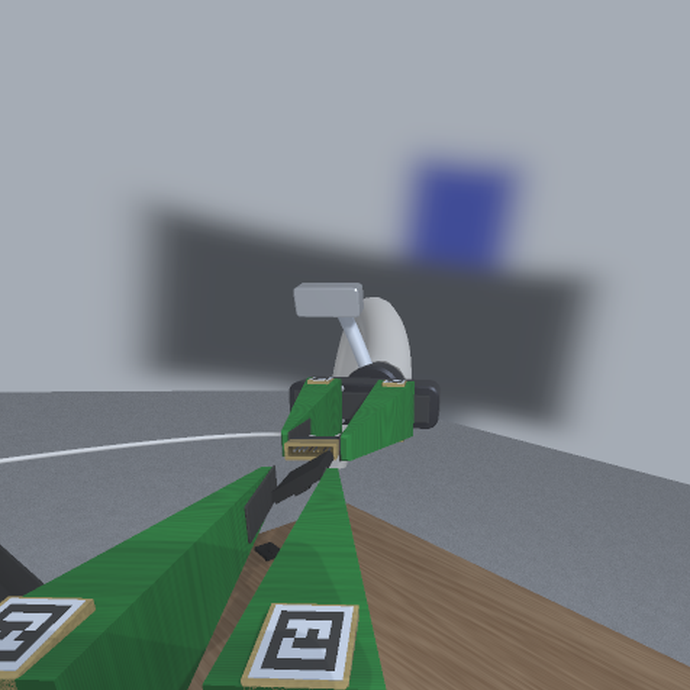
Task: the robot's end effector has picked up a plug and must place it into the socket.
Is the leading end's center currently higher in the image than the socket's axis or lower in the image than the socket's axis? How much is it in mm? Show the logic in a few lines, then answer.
Leading end at (312, 465), socket at (310, 451)
Gap along the axis ≈ 11.6 mm
Pushed straight in, it lands at (316, 459)
Its miss has a component of 8.1 px toward the bottom of the picture
Scale that way ≈ 1.91 px/mm
Offset = 8.1 / 1.91 = 4.2 mm
Answer: lower, 4.2 mm
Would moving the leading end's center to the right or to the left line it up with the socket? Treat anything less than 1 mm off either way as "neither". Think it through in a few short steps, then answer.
Leading end at (312, 465), socket at (310, 451)
Gap along the axis ≈ 11.6 mm
Pushed straight in, it lands at (316, 459)
Its miss has a component of 5.4 px to the right
Scale that way ≈ 1.95 px/mm
Offset = 5.4 / 1.95 = 2.8 mm
Answer: left
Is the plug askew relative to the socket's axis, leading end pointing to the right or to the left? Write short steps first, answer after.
Leading end at (312, 465)
20 mm back along its center line: (302, 478)
If it were straight, that would be at (304, 475)
The difference has a component of 1.8 px to the left
At about 2.29 px/mm, that's 1.8 / 2.29 = 0.8 mm
Its tail end leans asin(0.8 / 20) = 2° that way, so its leading end points to the right
Answer: right
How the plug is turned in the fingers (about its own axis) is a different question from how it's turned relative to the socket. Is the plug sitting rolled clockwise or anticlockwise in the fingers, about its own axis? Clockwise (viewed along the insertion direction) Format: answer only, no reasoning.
anticlockwise
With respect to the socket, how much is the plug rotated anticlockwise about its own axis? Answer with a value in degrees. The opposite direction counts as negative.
31
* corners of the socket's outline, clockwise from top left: (287, 446), (333, 446), (333, 457), (287, 456)
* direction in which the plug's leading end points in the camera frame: [0.02, -0.16, 0.99]
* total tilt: 4°
